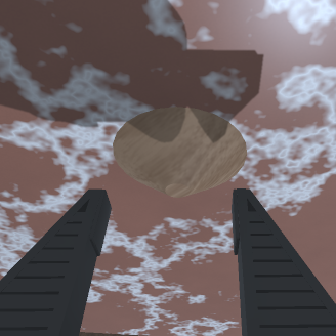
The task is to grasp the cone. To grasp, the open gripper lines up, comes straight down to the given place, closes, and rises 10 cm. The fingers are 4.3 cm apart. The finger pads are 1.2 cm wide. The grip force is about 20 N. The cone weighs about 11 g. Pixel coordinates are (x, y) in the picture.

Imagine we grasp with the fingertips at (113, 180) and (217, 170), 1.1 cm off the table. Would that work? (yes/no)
no
